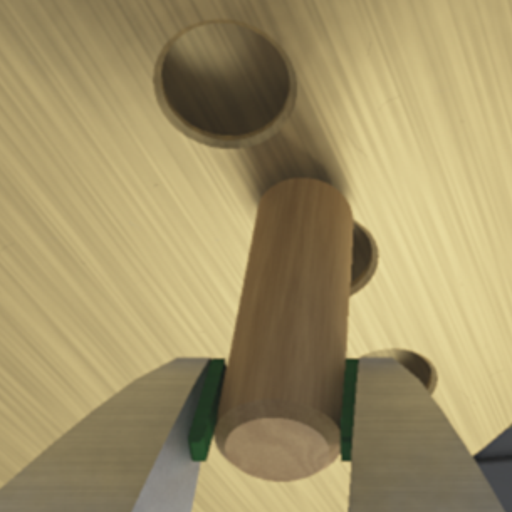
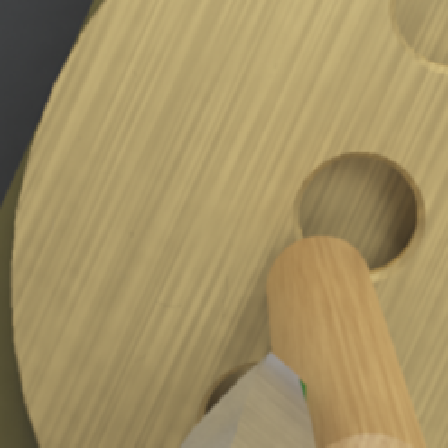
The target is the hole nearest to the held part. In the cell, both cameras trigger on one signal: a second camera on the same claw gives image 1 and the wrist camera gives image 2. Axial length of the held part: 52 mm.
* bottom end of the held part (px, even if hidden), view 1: (305, 212)
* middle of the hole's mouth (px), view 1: (320, 260)
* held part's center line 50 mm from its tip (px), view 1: (279, 437)
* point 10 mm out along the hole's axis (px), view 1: (323, 295)
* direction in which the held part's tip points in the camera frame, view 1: [0.00, -0.68, 0.73]
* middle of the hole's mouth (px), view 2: (359, 218)
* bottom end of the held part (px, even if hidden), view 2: (317, 280)
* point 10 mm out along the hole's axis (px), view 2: (362, 240)
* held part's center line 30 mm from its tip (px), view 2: (340, 390)
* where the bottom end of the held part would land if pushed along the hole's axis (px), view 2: (317, 277)
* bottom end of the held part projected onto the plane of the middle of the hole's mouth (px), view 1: (305, 209)
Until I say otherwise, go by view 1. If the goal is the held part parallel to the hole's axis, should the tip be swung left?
yes
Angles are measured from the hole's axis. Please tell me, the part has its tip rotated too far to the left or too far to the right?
Too far to the right.
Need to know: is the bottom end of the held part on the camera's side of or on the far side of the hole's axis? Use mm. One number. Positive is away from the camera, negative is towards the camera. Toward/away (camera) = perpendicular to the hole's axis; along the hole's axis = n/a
-11.8
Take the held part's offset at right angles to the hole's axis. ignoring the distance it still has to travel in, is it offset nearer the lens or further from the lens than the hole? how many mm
nearer the lens, 11.8 mm
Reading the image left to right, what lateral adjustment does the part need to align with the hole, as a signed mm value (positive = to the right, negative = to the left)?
+1.8 mm
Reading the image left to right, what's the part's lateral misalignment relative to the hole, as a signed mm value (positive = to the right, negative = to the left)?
-1.8 mm
